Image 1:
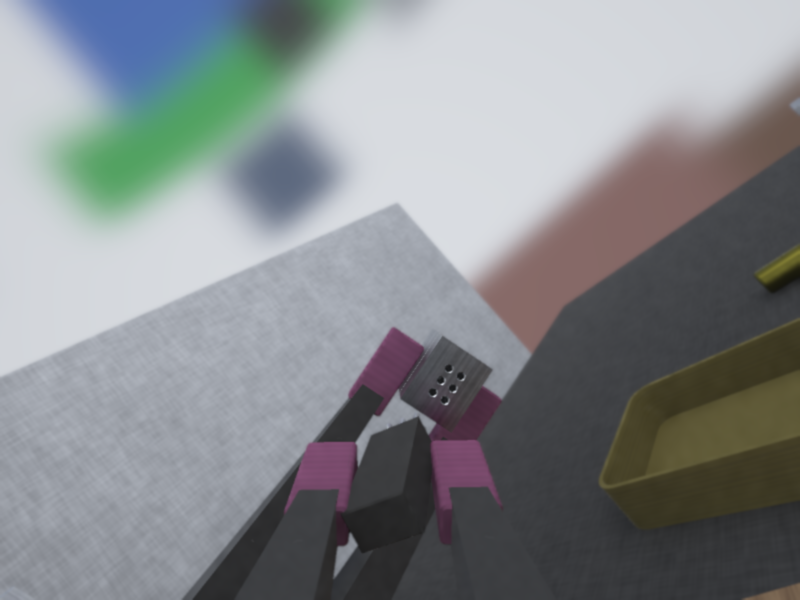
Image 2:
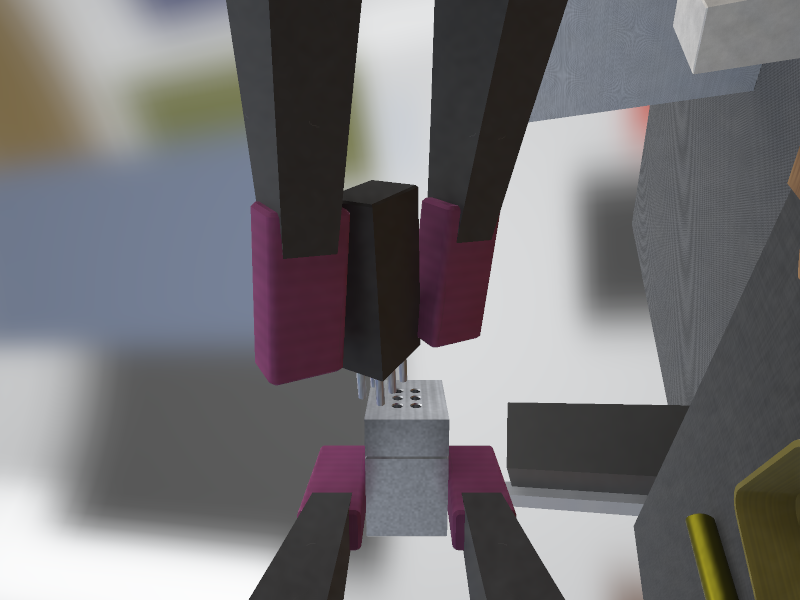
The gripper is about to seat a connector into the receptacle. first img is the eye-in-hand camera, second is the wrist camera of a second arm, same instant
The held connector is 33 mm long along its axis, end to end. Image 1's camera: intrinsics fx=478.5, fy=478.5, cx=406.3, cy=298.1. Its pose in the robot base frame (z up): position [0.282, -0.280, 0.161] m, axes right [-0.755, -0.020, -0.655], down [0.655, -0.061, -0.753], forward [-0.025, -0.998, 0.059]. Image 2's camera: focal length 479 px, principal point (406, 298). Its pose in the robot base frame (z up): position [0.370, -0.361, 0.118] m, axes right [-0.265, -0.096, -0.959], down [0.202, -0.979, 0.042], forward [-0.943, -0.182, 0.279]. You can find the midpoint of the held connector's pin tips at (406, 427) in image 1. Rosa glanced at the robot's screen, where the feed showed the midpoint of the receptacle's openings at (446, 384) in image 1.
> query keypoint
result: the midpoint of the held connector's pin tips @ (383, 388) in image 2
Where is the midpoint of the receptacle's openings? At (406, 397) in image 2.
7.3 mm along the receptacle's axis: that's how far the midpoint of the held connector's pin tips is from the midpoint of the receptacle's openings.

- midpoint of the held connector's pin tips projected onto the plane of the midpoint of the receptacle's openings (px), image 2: (383, 428)
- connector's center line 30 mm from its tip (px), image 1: (384, 512)

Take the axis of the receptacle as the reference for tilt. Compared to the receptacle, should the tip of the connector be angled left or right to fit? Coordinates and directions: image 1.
Left.

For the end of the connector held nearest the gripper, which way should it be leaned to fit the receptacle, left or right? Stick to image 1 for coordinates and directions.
right
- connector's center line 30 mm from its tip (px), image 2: (372, 212)

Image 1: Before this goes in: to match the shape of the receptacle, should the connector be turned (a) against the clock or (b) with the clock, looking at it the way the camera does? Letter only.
a
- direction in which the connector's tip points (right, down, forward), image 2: [0.03, 0.89, 0.45]
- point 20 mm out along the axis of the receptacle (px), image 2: (406, 297)

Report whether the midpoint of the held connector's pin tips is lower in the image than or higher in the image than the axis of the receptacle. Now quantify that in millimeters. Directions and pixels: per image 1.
lower, 8.3 mm
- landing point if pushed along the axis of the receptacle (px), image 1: (405, 418)
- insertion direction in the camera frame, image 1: [-0.05, -0.01, 1.00]

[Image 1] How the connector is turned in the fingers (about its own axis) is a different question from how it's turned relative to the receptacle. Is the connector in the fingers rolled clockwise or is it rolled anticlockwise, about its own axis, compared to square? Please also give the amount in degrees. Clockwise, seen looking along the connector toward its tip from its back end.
anticlockwise, 26°
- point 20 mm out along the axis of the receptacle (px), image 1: (459, 403)

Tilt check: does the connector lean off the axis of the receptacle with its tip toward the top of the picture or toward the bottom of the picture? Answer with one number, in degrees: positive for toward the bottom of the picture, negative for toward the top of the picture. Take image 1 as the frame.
-11

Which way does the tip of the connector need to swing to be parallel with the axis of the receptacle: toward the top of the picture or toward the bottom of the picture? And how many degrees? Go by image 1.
down, 11°
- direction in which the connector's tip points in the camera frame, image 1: [0.12, -0.21, 0.97]
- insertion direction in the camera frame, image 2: [0.00, 0.98, 0.21]
